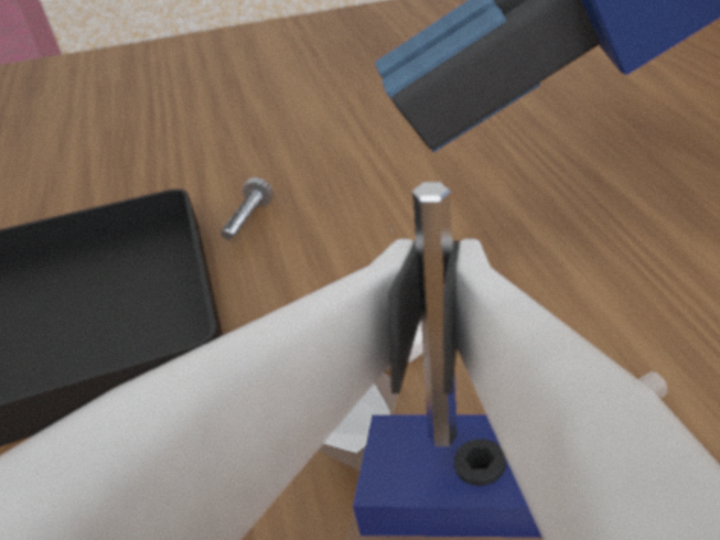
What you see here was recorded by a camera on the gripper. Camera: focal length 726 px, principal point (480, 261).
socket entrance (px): (479, 458)
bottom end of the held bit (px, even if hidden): (442, 437)
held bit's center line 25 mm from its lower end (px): (439, 358)
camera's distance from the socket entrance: 17.9 cm
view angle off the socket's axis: 38°
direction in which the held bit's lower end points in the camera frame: [0.00, 0.81, 0.59]
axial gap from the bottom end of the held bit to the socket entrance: 7.4 mm
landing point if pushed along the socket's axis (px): (445, 457)

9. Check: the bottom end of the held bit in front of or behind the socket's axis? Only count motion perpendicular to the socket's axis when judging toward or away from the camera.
behind

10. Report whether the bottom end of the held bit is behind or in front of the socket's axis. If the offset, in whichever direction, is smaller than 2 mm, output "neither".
neither

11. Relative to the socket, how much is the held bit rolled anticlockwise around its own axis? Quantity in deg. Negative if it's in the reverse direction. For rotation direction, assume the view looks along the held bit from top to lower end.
+2

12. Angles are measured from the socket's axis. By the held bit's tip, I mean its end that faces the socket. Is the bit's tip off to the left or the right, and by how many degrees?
The left, 3°

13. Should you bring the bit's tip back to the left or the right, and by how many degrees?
The right, 3°
